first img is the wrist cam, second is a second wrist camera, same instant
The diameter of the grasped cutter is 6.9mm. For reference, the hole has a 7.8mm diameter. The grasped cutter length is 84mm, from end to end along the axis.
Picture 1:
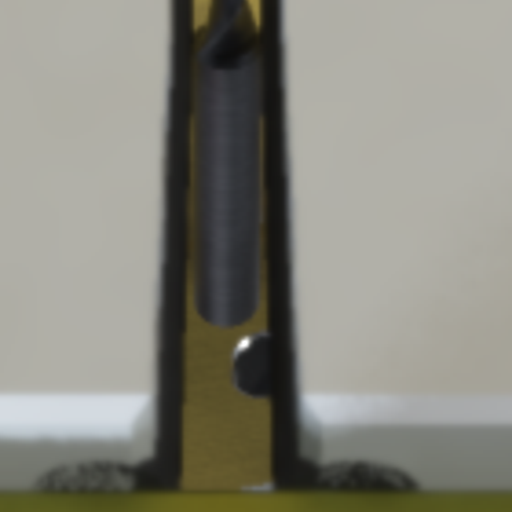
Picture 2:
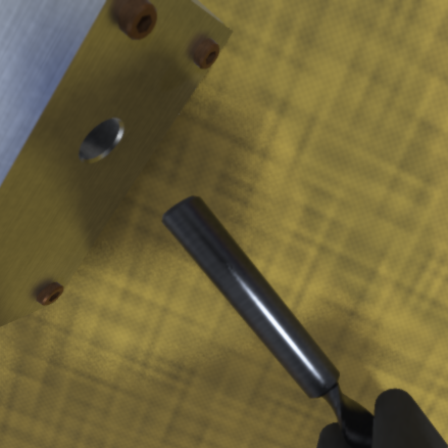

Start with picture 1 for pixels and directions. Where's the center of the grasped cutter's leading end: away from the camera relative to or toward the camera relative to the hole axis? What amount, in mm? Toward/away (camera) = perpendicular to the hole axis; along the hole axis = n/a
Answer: 2.4 mm toward
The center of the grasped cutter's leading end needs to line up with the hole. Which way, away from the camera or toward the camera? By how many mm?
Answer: 2.4 mm away
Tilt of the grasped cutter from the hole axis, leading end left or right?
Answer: left
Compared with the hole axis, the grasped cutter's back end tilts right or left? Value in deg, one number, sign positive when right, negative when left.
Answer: 15
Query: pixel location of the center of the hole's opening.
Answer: (265, 363)
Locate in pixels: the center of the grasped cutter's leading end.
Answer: (226, 303)
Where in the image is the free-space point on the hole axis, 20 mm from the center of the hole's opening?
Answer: (216, 251)
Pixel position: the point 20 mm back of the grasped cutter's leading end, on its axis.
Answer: (226, 172)
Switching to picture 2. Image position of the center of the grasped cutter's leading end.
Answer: (178, 205)
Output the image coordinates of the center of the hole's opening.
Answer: (102, 141)
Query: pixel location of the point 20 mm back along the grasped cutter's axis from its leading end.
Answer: (261, 307)
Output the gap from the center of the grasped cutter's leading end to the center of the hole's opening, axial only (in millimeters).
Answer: 14.9
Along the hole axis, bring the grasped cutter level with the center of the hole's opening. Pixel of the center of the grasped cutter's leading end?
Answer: (91, 138)
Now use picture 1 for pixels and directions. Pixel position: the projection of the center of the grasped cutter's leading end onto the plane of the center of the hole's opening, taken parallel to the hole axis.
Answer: (262, 385)
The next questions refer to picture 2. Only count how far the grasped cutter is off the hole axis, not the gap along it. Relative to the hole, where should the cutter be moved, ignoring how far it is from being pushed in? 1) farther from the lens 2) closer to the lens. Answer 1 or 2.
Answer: 1
